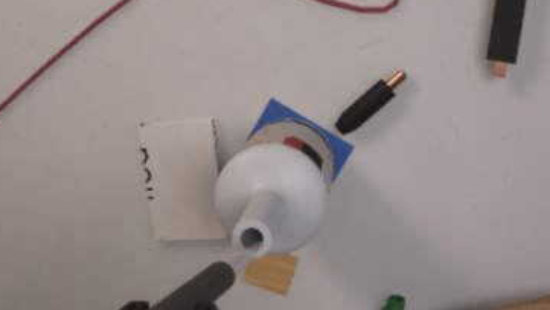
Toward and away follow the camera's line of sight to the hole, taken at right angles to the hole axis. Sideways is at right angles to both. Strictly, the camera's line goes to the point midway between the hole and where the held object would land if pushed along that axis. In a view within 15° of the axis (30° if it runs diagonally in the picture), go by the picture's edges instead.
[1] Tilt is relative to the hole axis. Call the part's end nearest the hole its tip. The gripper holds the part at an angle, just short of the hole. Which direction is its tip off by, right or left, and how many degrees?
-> Right, 9 degrees
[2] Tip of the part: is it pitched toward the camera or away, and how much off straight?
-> Away, 2°
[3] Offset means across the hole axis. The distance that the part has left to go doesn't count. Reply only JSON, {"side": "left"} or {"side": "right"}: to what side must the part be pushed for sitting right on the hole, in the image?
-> {"side": "left"}
